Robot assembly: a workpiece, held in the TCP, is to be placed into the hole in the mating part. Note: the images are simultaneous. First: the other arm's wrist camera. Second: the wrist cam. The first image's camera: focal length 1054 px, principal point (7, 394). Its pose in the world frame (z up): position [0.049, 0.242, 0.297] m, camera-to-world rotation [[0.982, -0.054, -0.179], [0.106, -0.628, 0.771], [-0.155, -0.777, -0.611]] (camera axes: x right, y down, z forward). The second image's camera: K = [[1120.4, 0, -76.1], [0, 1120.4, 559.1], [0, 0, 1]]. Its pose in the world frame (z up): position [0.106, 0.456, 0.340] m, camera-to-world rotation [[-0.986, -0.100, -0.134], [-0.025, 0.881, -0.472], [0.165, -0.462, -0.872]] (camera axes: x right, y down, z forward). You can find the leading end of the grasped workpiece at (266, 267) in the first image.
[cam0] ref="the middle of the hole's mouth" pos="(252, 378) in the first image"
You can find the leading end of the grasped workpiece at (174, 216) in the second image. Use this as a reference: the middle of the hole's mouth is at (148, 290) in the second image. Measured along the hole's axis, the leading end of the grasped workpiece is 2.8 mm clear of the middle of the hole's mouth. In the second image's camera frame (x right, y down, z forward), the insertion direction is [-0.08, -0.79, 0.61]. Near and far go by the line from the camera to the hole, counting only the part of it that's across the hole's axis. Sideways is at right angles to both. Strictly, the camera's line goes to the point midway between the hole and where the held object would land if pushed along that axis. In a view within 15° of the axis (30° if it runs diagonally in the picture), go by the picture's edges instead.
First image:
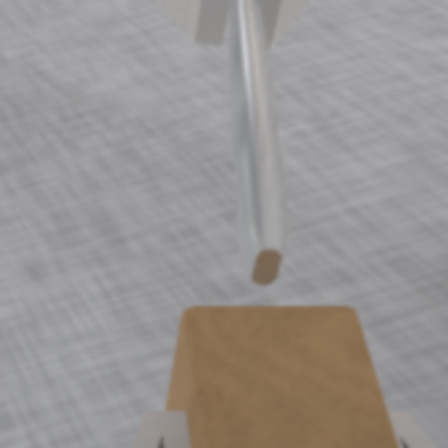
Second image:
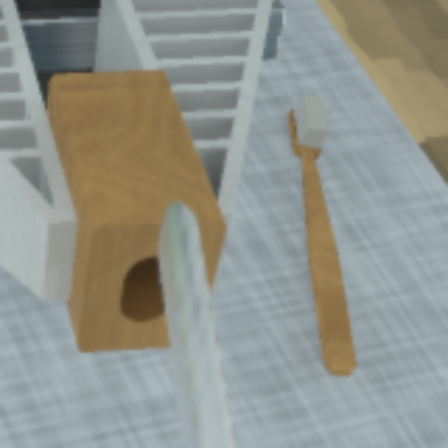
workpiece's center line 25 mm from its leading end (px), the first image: (255, 140)
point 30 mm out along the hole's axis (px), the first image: (218, 215)
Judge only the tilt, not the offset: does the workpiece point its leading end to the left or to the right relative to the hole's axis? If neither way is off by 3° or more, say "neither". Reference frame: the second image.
right
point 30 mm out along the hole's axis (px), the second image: (194, 435)
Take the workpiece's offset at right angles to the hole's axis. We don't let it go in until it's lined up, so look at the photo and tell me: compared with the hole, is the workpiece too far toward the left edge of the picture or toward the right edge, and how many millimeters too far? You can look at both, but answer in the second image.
Toward the right edge, 7 mm
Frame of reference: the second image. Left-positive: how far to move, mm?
7 mm
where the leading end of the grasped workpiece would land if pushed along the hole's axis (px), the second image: (169, 204)
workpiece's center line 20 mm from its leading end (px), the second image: (189, 318)
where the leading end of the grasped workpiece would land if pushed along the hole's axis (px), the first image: (270, 285)
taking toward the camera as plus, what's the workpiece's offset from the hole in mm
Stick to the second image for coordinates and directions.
+13 mm
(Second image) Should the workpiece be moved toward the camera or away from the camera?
away from the camera
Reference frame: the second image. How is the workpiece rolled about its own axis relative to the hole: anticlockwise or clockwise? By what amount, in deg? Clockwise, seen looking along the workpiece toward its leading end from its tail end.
1° anticlockwise
